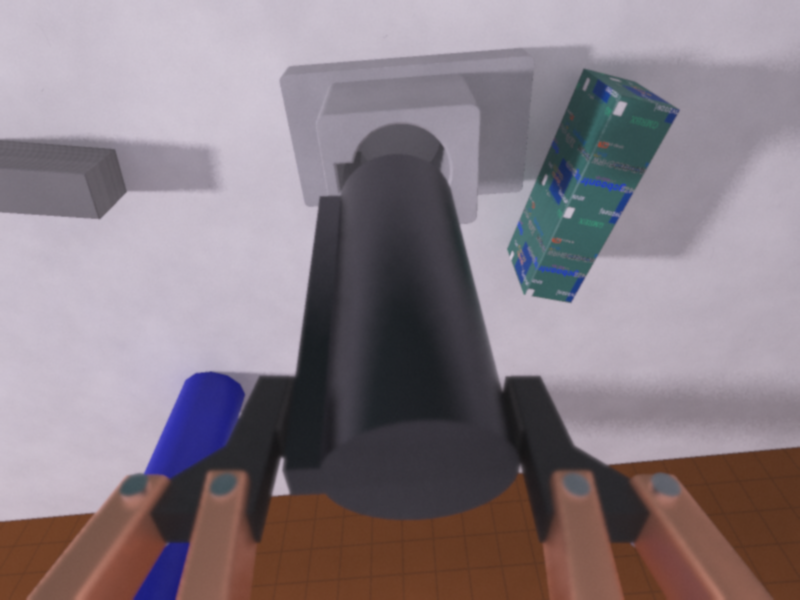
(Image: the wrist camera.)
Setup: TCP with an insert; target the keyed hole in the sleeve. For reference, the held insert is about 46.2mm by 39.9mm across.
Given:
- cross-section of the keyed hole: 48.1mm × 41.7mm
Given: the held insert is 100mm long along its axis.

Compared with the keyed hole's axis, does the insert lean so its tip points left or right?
Left
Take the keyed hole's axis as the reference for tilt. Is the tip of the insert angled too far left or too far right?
Too far left
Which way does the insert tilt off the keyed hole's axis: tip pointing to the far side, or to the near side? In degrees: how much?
Near side, 5°
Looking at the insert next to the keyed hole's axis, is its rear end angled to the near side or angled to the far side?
Far side
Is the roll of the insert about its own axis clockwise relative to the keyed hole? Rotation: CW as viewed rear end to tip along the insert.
Yes
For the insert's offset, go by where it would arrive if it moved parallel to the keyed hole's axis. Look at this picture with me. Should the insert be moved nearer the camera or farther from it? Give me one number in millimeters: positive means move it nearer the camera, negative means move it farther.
-5.7 mm
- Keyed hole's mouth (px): x=401, y=173
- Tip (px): x=396, y=207
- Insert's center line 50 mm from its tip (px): x=404, y=304
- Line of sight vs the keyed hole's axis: 23°
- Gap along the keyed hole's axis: 41.7 mm
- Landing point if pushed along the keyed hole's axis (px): x=395, y=161
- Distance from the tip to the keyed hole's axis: 6.2 mm
